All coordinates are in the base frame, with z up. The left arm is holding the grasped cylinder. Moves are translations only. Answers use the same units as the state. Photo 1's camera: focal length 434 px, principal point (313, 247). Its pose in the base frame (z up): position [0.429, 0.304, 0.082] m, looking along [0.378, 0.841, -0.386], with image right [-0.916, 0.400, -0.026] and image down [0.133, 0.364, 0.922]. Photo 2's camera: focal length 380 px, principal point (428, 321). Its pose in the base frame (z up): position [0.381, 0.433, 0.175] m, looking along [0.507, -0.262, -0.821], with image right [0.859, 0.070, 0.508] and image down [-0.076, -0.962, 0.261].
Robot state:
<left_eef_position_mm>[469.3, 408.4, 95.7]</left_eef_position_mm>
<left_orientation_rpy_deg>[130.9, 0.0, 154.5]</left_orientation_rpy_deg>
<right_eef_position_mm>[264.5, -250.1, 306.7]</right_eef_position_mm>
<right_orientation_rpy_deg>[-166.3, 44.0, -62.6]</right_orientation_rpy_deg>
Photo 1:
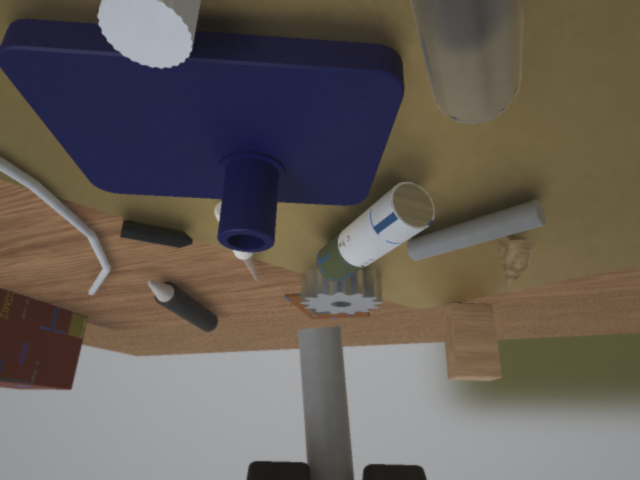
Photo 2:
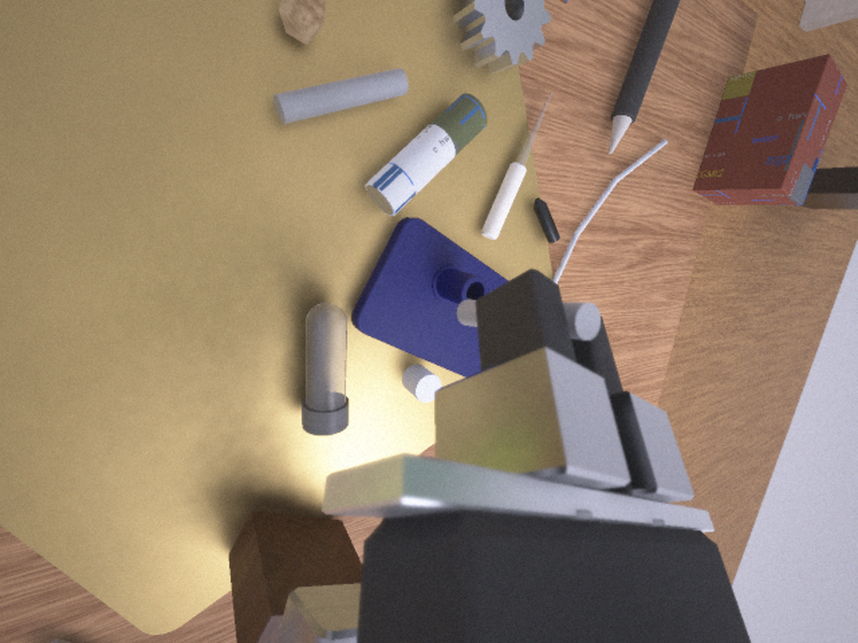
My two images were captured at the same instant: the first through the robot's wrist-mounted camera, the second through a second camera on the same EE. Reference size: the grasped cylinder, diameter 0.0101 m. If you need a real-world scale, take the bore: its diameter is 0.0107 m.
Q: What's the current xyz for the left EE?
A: [469.3, 408.4, 95.7]
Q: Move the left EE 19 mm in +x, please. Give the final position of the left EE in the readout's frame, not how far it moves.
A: [488.3, 408.4, 95.7]
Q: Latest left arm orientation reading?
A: [130.9, 0.0, 154.5]
